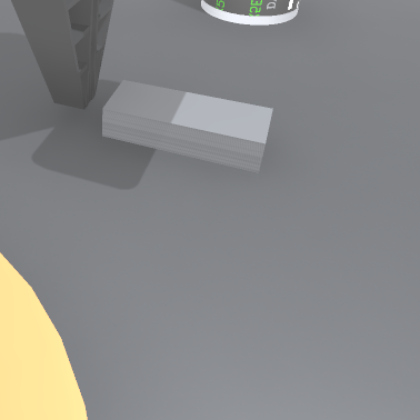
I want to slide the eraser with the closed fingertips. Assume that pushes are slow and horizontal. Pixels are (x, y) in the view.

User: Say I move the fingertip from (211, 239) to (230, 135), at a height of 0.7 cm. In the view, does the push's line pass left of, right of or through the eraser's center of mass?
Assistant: Right of it

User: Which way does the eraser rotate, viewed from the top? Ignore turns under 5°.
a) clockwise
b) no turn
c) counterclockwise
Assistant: c
